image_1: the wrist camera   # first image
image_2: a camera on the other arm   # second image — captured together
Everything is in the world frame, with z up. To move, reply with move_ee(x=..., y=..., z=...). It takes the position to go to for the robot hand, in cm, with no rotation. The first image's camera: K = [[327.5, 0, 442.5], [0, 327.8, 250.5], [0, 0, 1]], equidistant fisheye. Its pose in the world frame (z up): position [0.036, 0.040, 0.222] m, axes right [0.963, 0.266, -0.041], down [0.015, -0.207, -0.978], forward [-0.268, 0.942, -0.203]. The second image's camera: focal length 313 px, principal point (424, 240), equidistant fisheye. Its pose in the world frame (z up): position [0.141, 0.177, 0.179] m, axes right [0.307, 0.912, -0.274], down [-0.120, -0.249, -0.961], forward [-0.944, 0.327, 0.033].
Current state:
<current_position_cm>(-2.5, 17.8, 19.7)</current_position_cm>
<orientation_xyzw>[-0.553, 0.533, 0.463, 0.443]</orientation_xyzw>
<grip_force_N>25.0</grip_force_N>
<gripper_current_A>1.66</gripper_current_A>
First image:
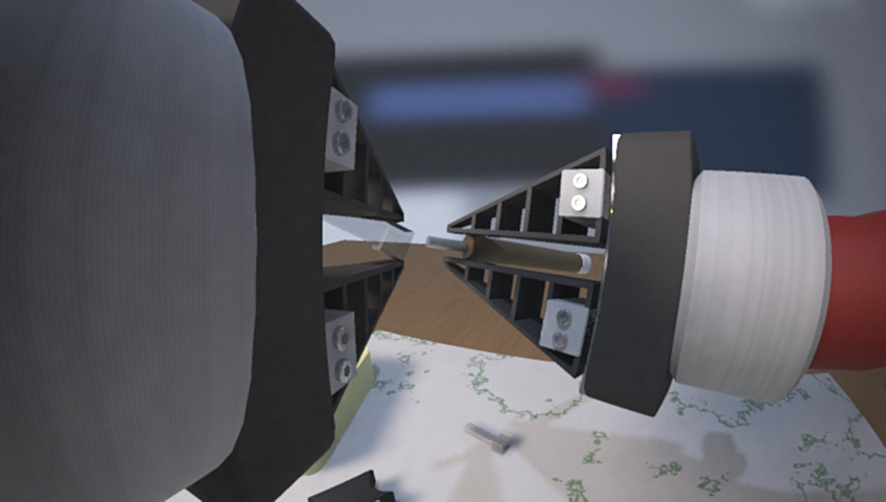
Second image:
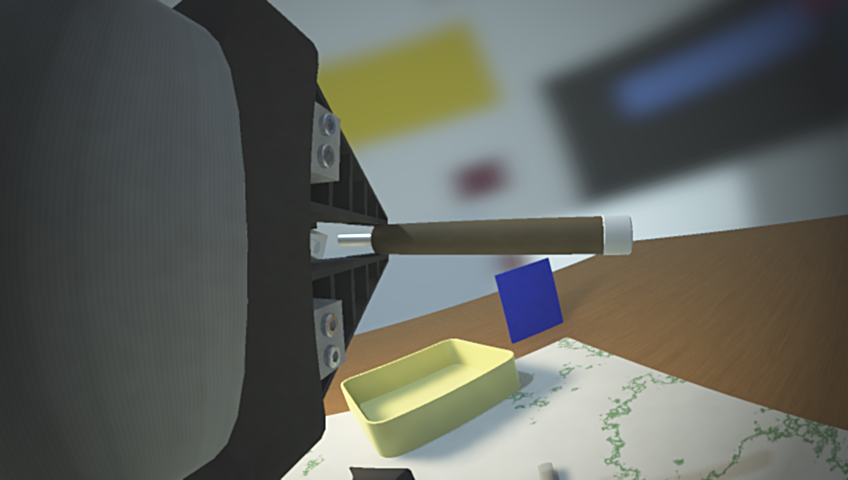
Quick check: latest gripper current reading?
1.66 A

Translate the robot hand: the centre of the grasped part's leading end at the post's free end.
move_ee(x=-1.8, y=19.0, z=19.7)

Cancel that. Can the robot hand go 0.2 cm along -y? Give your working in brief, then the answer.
Now at (-2.5, 17.8, 19.7)
Move by (0.0, -0.2, 0.0)
x: -2.5 + 0.0 = -2.5
y: 17.8 - 0.2 = 17.6
z: 19.7 + 0.0 = 19.7
Final answer: move_ee(x=-2.5, y=17.6, z=19.7)
